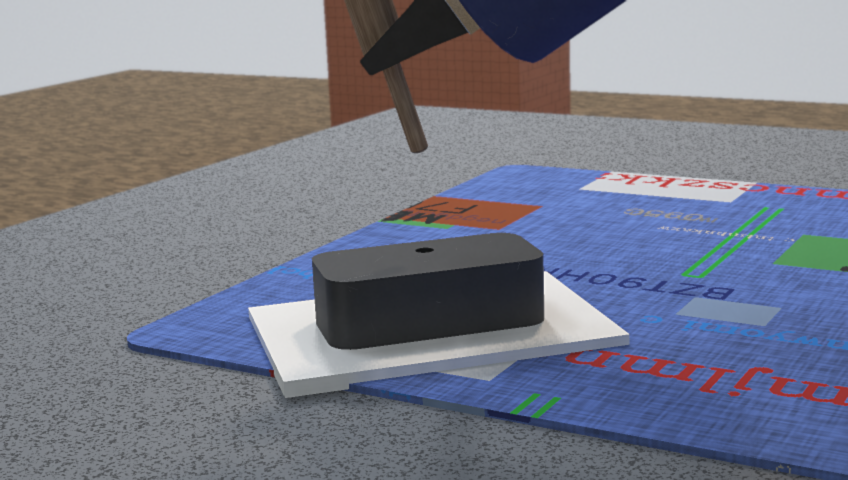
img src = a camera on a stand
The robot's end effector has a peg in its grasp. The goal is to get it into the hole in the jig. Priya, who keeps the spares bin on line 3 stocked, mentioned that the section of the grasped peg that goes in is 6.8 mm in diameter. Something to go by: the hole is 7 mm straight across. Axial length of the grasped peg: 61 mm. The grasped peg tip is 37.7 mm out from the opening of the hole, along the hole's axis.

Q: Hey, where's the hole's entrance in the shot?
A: (424, 250)
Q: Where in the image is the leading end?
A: (420, 151)
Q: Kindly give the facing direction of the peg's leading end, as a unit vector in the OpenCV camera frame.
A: [0.32, 0.90, 0.29]
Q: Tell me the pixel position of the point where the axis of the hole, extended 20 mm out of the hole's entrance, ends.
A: (422, 198)
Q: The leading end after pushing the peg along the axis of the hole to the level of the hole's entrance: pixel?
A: (424, 250)
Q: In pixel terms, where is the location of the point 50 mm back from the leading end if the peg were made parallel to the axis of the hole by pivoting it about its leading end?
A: (414, 12)
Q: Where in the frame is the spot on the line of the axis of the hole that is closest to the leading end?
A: (420, 151)
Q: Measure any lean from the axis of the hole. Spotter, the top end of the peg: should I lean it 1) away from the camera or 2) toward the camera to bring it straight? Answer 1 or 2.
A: 1
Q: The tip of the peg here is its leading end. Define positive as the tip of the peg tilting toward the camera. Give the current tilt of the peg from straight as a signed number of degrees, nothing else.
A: -2
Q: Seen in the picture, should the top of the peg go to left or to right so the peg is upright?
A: right
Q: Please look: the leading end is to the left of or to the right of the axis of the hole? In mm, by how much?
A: 0.0 mm
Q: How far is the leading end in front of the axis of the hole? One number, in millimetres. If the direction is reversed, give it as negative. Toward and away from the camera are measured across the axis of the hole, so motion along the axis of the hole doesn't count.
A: 0.0
